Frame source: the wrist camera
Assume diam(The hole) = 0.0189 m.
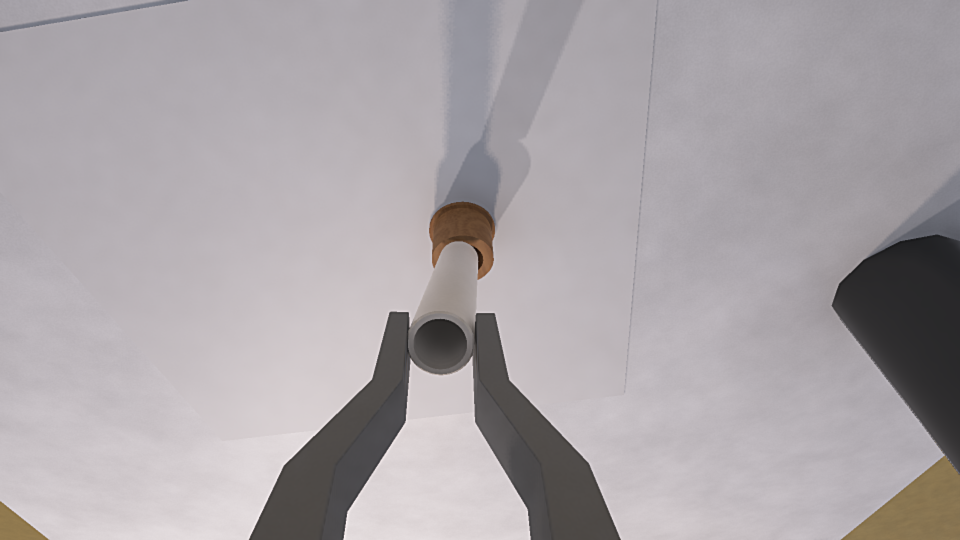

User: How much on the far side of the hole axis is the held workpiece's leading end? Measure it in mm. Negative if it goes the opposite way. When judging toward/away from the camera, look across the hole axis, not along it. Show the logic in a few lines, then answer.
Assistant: Tip at [458, 260], hole at [462, 260]
Gap along the axis ≈ 5.7 mm
Pushed straight in, it lands at [458, 252]
Its miss has a component of 7.9 px towards the camera
Scale that way ≈ 1.68 px/mm
Offset = 7.9 / 1.68 = 4.7 mm
So: -4.7
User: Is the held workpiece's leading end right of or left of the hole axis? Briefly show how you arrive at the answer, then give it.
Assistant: Tip at [458, 260], hole at [462, 260]
Gap along the axis ≈ 5.7 mm
Pushed straight in, it lands at [458, 252]
Its miss has a component of 4.0 px left
Scale that way ≈ 2.18 px/mm
Offset = 4.0 / 2.18 = 1.8 mm
So: left
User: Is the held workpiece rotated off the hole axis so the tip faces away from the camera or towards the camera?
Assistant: away
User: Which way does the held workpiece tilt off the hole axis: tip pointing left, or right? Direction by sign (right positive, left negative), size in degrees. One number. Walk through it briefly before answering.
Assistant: Tip at [458, 260]
50 mm back along its center line: [452, 289]
If it were straight, that would be at [460, 346]
The difference has a component of 6.4 px left
At about 2.76 px/mm, that's 6.4 / 2.76 = 2.3 mm
Its tail end leans asin(2.3 / 50) = 3° that way, so its tip points right
So: 3
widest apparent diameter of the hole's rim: 41 px
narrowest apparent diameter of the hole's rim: 31 px
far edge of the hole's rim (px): [463, 275]
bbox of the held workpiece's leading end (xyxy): [439, 241, 478, 279]
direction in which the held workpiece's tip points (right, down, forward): [0.01, -0.23, 0.97]
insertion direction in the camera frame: [-0.04, -0.65, 0.75]
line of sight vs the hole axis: 40°
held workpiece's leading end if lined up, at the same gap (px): [463, 268]
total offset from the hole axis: 5.1 mm
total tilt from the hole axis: 28°
